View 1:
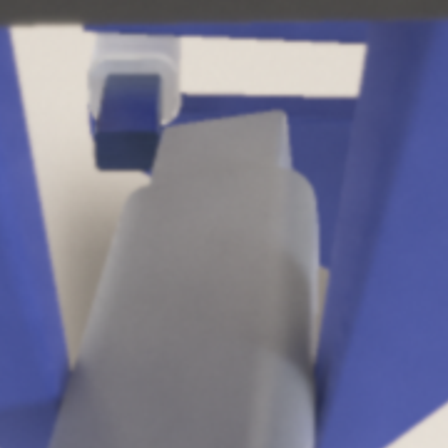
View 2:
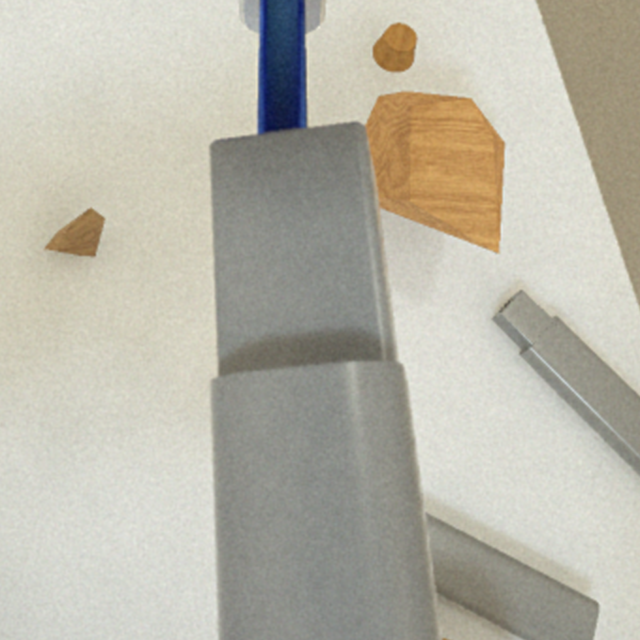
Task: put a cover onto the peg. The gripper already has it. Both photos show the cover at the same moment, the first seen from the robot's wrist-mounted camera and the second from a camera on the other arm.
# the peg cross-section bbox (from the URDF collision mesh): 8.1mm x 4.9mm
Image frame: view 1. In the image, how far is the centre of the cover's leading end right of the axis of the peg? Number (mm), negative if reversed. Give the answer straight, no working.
13
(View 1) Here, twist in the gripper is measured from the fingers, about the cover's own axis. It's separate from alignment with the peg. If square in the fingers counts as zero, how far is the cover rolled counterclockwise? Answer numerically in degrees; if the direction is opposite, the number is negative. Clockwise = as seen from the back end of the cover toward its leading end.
10
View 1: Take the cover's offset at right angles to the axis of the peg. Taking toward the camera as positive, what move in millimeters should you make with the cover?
1 mm
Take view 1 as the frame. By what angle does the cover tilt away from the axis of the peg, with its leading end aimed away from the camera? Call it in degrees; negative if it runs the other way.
-4
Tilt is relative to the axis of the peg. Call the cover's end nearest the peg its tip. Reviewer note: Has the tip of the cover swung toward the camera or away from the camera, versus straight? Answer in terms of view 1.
The tip has swung 4° toward the camera.
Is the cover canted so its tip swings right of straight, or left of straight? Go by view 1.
Right
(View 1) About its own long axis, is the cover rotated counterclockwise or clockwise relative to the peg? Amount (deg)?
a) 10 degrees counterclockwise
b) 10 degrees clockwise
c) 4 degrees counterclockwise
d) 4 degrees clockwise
a
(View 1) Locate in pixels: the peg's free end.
(126, 151)
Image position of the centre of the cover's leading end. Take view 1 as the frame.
(230, 164)
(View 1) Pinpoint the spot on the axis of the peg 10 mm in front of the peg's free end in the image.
(123, 182)
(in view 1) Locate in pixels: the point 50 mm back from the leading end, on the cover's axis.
(190, 407)
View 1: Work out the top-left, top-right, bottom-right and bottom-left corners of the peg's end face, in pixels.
(92, 131), (159, 130), (160, 170), (94, 171)
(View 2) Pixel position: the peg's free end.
(282, 207)
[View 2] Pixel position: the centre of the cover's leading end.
(299, 161)
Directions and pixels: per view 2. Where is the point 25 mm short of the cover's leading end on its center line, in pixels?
(330, 514)
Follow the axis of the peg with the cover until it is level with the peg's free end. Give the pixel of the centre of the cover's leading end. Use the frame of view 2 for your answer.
(299, 147)
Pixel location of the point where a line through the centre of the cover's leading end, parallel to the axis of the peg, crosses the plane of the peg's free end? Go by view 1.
(229, 161)
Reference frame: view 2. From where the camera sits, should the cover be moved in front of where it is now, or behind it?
behind
